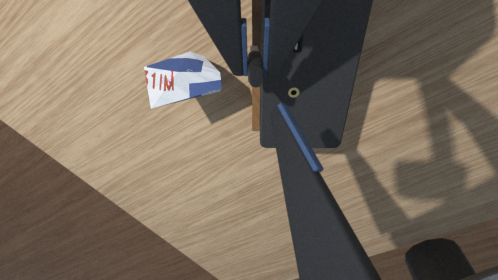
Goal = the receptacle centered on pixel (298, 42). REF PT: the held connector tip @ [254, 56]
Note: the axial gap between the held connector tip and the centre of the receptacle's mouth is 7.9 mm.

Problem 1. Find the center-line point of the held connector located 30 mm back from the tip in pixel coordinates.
[255, 76]

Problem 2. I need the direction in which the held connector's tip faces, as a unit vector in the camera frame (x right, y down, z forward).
[-0.02, -0.56, 0.83]

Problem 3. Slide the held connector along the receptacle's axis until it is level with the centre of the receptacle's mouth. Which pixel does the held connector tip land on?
[254, 51]

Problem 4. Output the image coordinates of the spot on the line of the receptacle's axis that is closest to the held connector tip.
[299, 46]

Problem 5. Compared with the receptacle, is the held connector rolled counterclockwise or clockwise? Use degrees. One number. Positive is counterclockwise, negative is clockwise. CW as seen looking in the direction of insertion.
0.0

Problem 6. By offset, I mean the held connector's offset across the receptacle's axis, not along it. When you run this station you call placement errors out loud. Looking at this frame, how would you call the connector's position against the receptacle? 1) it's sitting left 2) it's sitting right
1

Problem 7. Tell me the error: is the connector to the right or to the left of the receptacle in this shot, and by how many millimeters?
To the left, 26 millimeters

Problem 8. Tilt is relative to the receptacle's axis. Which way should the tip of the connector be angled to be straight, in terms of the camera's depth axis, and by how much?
Toward the camera, 2.6°

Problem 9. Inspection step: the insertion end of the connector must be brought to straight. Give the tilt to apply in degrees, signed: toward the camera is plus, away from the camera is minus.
2.6°
